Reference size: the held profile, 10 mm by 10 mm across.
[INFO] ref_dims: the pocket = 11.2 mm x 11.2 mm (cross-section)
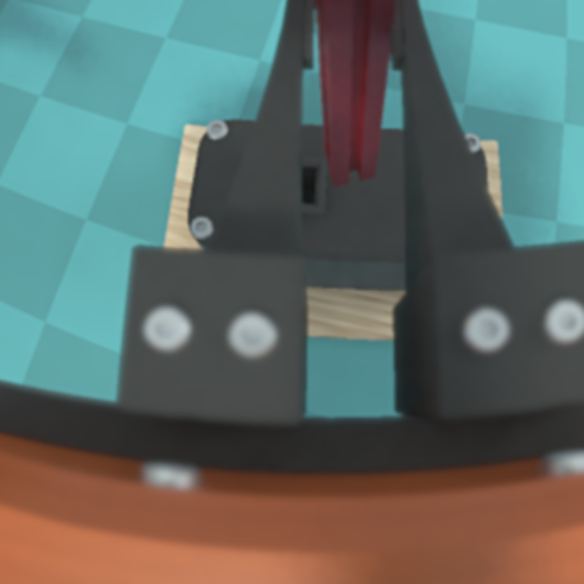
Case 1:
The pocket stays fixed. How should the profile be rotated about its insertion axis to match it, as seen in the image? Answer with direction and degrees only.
clockwise 16 degrees
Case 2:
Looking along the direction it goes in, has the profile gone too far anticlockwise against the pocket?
Yes
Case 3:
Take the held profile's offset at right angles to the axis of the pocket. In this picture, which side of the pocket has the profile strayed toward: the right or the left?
It has strayed toward the right.
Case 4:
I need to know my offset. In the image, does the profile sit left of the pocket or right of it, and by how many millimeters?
Right of it, 13.6 mm
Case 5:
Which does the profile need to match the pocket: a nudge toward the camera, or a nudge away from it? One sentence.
It needs a nudge away from the camera.
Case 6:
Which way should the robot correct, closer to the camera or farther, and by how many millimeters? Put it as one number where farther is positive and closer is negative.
+3.7 mm
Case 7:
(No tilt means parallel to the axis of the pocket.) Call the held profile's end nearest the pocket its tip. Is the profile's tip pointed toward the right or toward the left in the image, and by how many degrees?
Toward the right, 2°
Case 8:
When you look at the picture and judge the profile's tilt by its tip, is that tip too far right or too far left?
The tip is too far right.
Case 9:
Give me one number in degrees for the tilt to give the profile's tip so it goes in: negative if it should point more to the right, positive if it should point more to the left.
+2°
